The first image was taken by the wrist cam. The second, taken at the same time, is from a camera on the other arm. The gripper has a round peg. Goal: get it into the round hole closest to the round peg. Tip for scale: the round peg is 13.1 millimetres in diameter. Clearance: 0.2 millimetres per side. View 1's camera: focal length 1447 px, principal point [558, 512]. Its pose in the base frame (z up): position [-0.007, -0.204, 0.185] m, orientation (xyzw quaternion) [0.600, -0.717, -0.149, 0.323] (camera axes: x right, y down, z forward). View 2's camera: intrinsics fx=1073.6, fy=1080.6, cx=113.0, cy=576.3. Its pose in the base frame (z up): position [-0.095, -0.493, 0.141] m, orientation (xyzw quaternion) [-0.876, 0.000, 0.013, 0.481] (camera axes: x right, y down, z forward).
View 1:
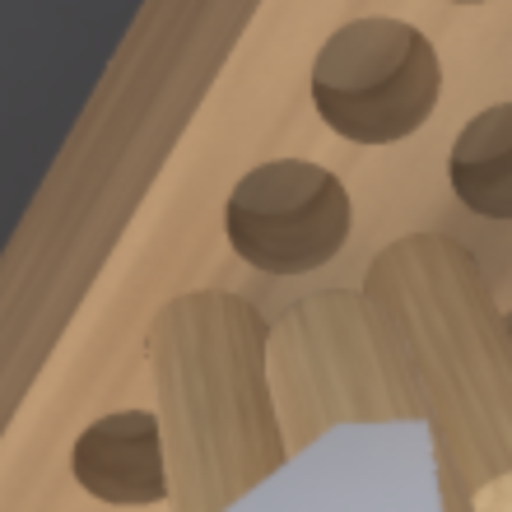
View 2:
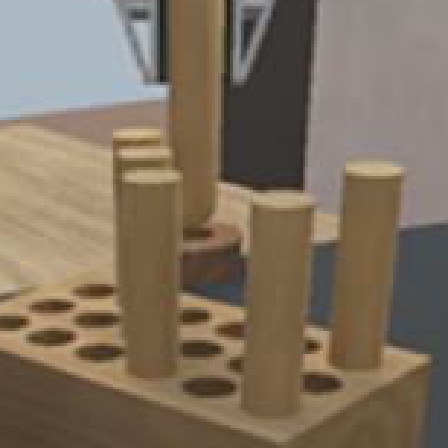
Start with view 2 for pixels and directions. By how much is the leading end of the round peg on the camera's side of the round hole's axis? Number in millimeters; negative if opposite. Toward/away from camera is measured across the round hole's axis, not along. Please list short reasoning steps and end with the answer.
View 2: tip at [191, 226], round hole at [187, 316]
View 1: tip at [325, 325], round hole at [289, 218]
Let g be the gap along the axis, d the offset away from view 2's camera, and s the offset to the right in view 2
s ≈ 0.7 mm
In view 2 it looks 22.5 mm out along the axis: 0.95 g + 0.32 d = 22.5
In view 1 it looks 0.2 mm across the axis (right is positive): -0.99 d + 0.14 s = 0.2
Solving: g = 23.7 mm, d = -0.1 mm
Answer: 0.1
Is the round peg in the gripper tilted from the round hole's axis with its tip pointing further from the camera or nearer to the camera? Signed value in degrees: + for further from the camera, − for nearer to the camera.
0
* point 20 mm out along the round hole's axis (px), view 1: [319, 311]
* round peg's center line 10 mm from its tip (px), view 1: [344, 382]
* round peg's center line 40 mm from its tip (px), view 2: [194, 54]
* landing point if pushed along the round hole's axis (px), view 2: [190, 316]
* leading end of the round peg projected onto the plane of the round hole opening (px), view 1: [289, 212]
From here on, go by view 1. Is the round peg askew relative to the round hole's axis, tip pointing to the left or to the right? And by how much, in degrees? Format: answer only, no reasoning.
0 deg
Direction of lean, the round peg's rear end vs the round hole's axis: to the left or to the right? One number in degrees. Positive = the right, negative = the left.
0
